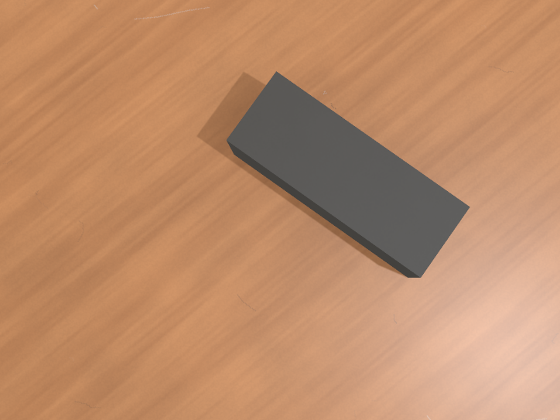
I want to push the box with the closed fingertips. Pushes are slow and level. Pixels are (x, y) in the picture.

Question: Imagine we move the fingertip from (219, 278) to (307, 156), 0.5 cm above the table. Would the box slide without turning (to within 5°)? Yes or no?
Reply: No

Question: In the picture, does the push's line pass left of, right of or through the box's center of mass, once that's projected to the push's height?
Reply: Left of it

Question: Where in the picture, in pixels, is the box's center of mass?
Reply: (345, 179)
